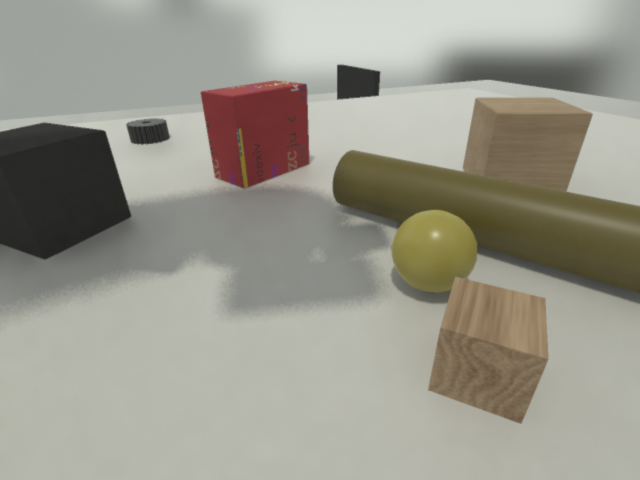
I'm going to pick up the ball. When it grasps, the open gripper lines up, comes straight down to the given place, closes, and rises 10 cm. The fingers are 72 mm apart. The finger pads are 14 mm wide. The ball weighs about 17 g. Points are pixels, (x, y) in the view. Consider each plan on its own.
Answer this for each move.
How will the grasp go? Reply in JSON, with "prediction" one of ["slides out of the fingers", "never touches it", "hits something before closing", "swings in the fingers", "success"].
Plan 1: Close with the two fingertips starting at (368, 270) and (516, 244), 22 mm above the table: {"prediction": "success"}
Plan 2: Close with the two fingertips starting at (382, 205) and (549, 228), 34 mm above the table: {"prediction": "slides out of the fingers"}
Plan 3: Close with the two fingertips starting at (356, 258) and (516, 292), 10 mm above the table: {"prediction": "success"}
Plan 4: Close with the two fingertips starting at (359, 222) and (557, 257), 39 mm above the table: {"prediction": "never touches it"}
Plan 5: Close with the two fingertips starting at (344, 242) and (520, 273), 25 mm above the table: {"prediction": "slides out of the fingers"}
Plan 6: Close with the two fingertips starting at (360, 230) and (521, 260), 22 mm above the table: {"prediction": "success"}
